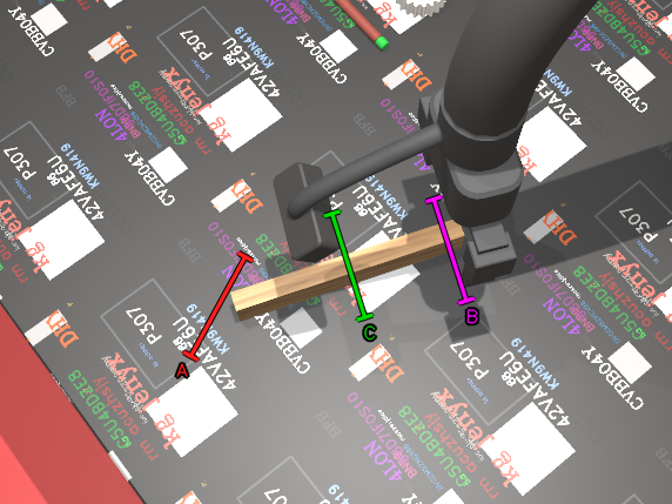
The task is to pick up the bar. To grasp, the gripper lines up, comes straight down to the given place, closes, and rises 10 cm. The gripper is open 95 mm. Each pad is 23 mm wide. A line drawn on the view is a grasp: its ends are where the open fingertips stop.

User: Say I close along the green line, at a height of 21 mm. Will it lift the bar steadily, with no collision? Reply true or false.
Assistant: true
